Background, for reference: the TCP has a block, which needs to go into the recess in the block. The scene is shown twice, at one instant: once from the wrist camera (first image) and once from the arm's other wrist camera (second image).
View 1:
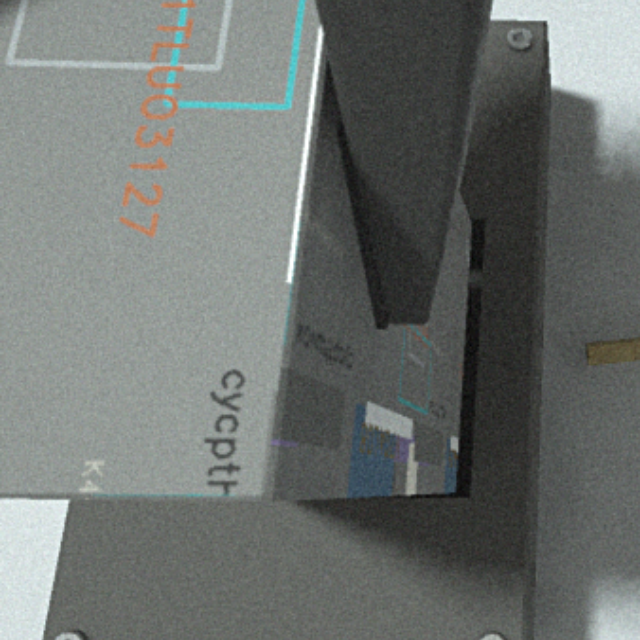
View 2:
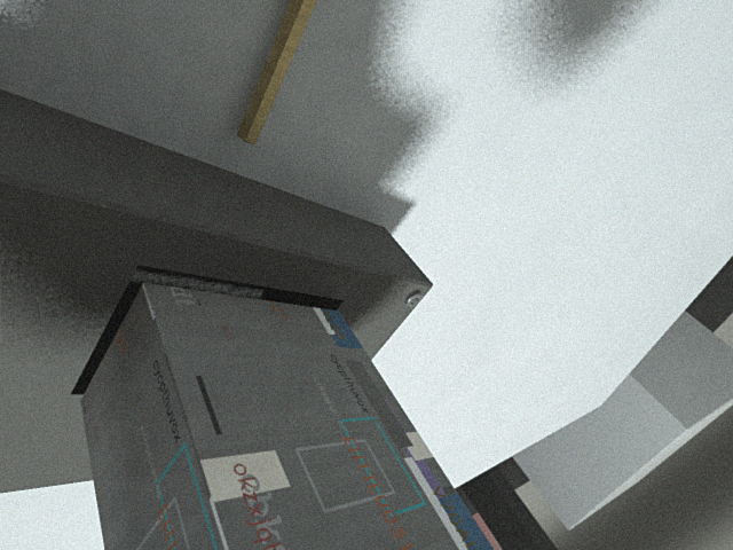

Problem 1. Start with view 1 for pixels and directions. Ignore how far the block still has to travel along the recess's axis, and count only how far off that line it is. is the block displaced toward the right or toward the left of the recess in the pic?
toward the left

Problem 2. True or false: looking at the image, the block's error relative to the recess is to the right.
False

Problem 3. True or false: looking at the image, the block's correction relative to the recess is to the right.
True
